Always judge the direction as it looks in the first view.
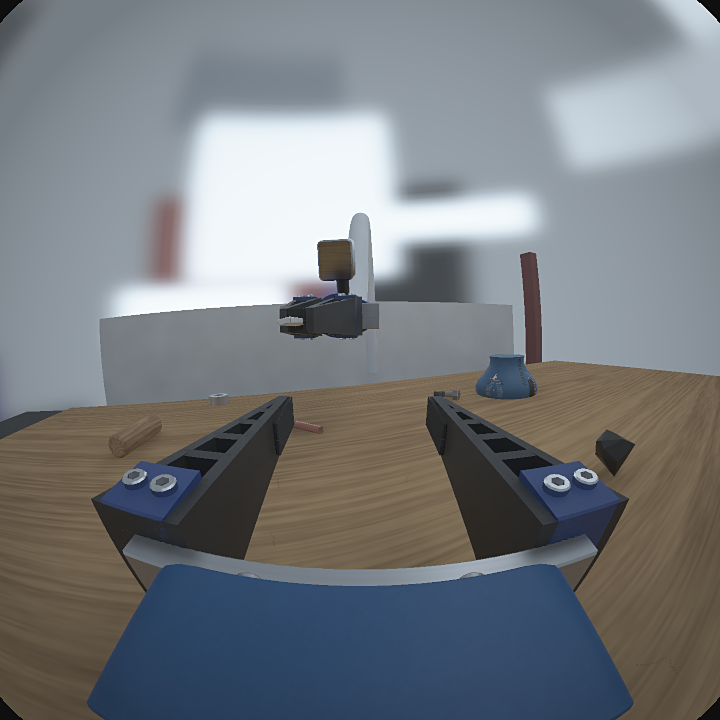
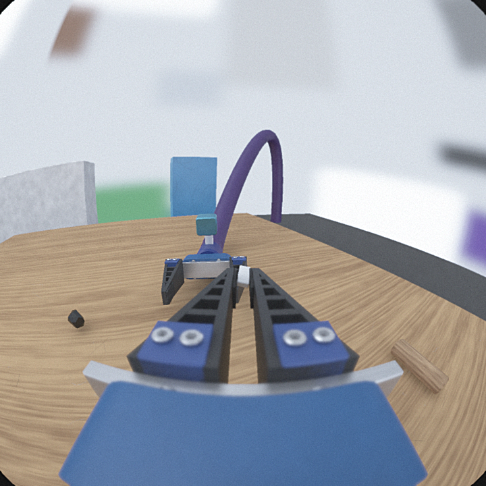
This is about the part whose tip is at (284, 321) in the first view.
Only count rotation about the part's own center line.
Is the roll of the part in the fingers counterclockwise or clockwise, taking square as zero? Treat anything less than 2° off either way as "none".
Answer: counterclockwise
